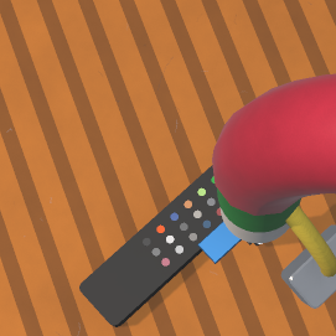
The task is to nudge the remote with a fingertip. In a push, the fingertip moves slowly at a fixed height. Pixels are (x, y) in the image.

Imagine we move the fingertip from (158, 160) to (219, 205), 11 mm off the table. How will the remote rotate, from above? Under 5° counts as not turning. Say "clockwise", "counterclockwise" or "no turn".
clockwise
